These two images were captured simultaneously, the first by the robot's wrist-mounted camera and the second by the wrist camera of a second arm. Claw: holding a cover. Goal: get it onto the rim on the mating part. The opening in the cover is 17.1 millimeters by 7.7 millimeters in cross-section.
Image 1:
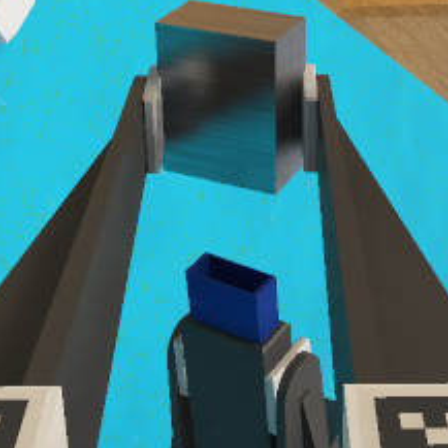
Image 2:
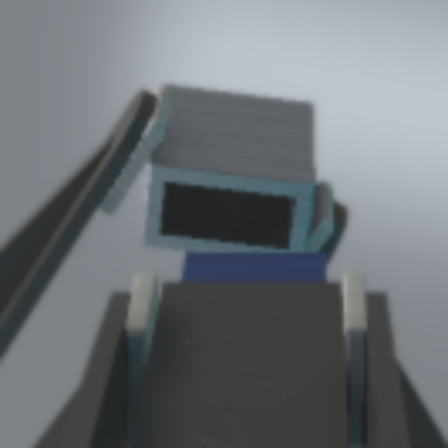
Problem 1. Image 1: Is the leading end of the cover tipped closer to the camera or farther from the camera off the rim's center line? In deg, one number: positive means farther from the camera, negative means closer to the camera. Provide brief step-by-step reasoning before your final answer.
If it were straight, the cover would be seen about 58° from end-on
It's seen about 62° from end-on
Its rear end leans 62 - 58 = 4° farther from the camera, so its leading end points closer to the camera
=> -4
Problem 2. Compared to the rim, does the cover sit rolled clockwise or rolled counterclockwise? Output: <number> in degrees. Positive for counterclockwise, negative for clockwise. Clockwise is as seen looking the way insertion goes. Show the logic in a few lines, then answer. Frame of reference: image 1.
Across its leading end, its midline runs from [179, 156] to [290, 180]
Matched to the rim, that would run from [184, 153] to [286, 184]
So it's rolled about 8° counterclockwise
=> +8
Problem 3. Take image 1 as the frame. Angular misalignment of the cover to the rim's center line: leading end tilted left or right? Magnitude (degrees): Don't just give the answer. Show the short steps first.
Leading end at [234, 168]
20 mm back along its center line: [231, 61]
If it were straight, that would be at [225, 65]
The difference has a component of 6.8 px right
At about 6.06 px/mm, that's 6.8 / 6.06 = 1.1 mm
Its rear end leans asin(1.1 / 20) = 3° that way, so its leading end points left
=> left, 3 degrees
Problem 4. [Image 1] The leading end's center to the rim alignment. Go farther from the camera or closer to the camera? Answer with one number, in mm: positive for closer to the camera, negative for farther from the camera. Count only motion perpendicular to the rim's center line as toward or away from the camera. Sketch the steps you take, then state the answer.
Image 1: leading end at [234, 168], rim at [230, 273]
Image 2: leading end at [227, 216], rim at [256, 280]
Let g be the gap along the axis, d the offset away from image 1's camera, and s the offset to the right in image 1
s ≈ 2.4 mm
In image 1 it looks 17.9 mm out along the axis: 0.79 g + 0.61 d = 17.9
In image 2 it looks -4.3 mm across the axis (right is positive): 0.54 d - 0.84 s = -4.3
Solving: g = 25.9 mm, d = -4.2 mm
=> -4.2
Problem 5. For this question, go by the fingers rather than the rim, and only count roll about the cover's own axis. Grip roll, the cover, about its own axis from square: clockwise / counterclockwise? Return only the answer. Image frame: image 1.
clockwise
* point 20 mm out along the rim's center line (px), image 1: [221, 184]
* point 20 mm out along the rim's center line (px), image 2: [260, 218]
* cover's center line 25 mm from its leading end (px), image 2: [233, 138]
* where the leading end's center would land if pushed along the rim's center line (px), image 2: [217, 295]
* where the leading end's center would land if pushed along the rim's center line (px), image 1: [244, 286]
